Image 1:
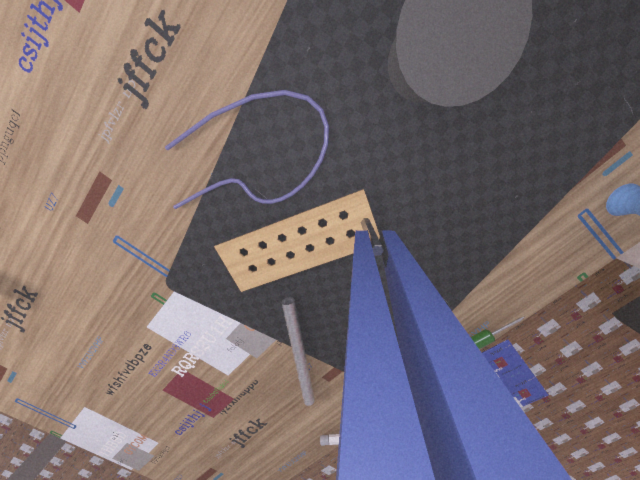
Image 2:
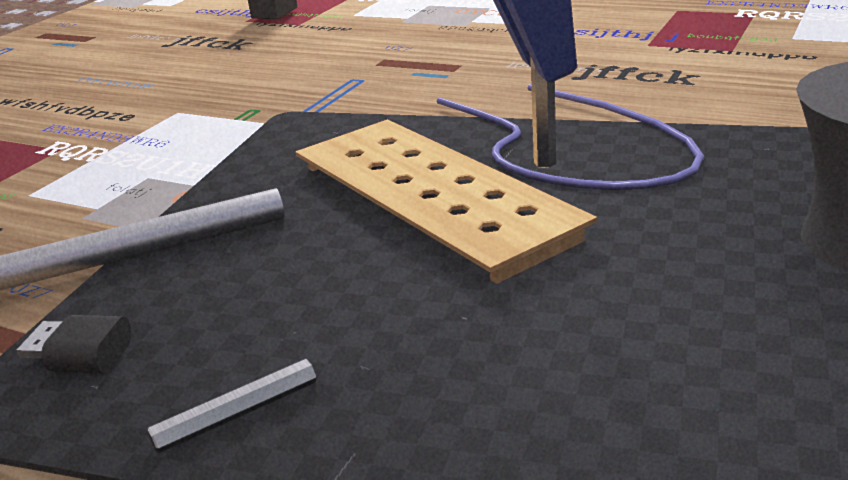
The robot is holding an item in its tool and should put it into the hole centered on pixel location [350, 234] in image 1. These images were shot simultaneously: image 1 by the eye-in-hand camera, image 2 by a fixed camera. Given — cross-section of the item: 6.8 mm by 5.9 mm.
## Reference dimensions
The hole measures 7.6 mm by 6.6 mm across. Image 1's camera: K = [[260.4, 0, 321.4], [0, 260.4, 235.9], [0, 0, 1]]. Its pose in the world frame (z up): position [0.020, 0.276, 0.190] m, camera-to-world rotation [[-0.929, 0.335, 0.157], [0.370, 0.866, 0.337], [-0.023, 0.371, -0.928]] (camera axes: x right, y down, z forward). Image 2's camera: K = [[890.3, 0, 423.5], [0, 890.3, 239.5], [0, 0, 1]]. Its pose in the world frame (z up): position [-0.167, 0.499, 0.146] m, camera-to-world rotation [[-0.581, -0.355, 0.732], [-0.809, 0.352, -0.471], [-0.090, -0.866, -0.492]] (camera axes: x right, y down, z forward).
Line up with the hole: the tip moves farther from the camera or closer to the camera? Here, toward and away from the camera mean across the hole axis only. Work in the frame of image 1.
Farther
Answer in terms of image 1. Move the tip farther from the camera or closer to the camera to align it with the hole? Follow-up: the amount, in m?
Farther, 0.0133 m
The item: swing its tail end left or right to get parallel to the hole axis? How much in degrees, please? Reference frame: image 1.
0.0°
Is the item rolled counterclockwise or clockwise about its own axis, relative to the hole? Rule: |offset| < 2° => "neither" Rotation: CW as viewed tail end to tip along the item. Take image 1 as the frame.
Clockwise
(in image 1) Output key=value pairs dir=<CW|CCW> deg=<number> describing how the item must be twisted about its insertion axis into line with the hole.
dir=CCW deg=22.1
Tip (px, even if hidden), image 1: [365, 222]
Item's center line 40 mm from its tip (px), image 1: [376, 248]
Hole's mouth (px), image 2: [489, 226]
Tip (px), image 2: [545, 164]
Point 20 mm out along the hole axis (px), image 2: [486, 169]
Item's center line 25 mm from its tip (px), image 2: [543, 85]
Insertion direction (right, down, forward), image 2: [0.09, 0.87, 0.49]
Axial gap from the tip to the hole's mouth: 0.0216 m
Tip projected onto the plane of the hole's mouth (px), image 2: [546, 226]
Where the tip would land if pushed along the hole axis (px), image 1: [361, 212]
